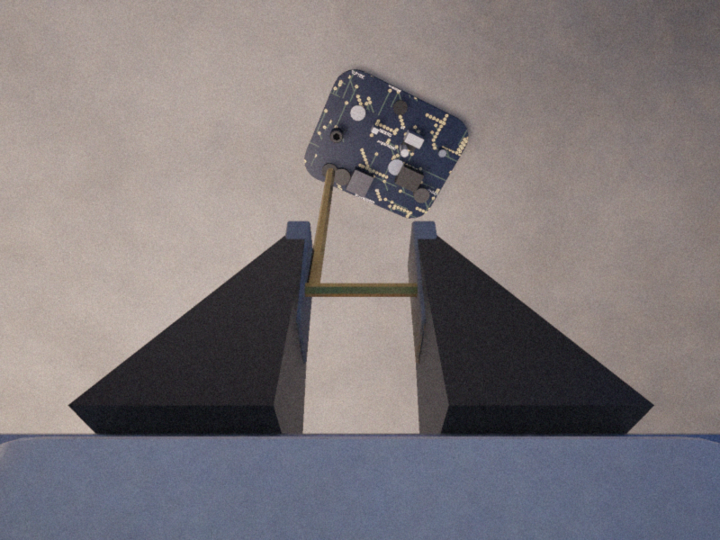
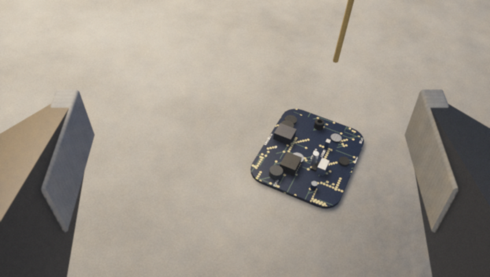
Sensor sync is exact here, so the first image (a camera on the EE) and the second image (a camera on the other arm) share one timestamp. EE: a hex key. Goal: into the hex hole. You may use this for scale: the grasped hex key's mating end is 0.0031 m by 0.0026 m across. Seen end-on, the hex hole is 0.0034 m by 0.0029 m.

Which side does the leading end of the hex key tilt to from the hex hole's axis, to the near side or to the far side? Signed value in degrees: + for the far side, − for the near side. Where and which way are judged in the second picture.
0
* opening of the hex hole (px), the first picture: [336, 136]
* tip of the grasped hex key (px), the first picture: [331, 171]
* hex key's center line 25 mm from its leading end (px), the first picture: [326, 198]
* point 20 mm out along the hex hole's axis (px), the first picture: [334, 150]
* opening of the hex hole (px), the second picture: [319, 121]
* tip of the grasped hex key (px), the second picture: [335, 61]
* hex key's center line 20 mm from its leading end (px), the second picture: [343, 29]
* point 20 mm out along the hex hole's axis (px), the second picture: [326, 96]
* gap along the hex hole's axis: 44.4 mm
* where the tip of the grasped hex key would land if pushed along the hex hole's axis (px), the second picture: [319, 121]
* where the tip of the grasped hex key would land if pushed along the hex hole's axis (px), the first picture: [336, 136]
